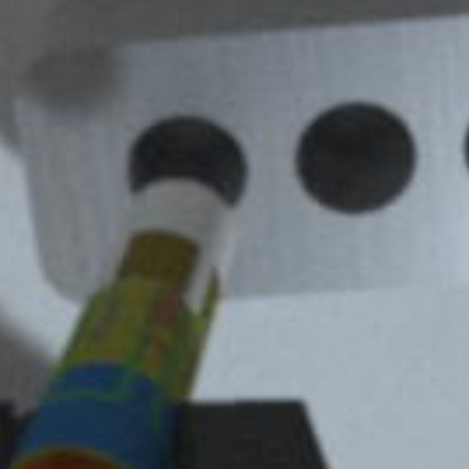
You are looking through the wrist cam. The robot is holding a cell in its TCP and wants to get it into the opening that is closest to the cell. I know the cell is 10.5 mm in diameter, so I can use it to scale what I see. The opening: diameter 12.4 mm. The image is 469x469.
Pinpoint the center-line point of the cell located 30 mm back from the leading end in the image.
[116, 401]

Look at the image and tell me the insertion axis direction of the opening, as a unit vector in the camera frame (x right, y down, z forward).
[0.10, -0.34, 0.93]

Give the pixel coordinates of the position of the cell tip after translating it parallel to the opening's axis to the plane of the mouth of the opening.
[186, 174]

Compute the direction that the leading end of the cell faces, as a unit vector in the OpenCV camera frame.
[0.21, -0.33, 0.92]

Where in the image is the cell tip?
[180, 229]

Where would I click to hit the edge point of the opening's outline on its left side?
[125, 165]

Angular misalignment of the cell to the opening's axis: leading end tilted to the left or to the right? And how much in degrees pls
right, 6°

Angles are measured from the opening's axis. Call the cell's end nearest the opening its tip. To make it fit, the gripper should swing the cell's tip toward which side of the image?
Left

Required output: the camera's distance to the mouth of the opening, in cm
14.5 cm

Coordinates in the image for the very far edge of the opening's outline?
[180, 226]

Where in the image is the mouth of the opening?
[186, 172]

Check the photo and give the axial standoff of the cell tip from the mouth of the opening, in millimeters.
12 mm

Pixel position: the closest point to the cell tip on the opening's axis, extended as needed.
[180, 226]
